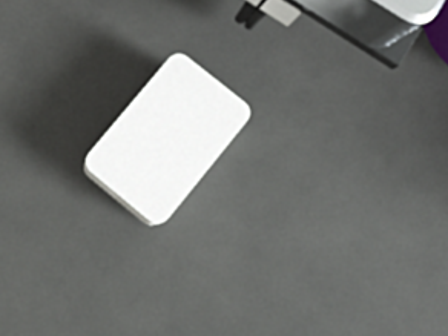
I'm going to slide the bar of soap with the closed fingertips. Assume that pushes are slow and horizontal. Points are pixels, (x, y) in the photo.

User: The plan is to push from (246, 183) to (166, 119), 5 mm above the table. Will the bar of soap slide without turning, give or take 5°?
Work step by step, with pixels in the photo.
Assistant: In the photo, it goes mostly left.
The center of mass is at (164, 140).
The push's line passes above the center of mass.
Pushing left, above the center of mass, turns it counterclockwise.
Answer: No.
